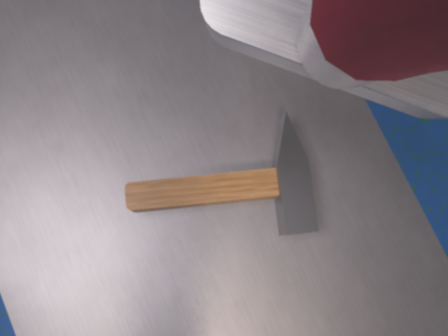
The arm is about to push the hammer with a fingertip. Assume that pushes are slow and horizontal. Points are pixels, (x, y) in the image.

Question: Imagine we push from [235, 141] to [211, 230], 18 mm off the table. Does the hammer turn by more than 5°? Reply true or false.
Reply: true
